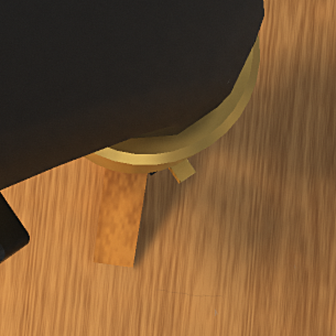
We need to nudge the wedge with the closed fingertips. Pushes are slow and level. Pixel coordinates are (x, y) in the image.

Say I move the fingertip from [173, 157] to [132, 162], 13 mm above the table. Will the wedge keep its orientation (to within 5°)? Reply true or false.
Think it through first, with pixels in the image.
In the image, it goes mostly left.
The center of mass is at [123, 185].
The push's line passes above the center of mass.
Pushing left, above the center of mass, turns it counterclockwise.
Answer: false
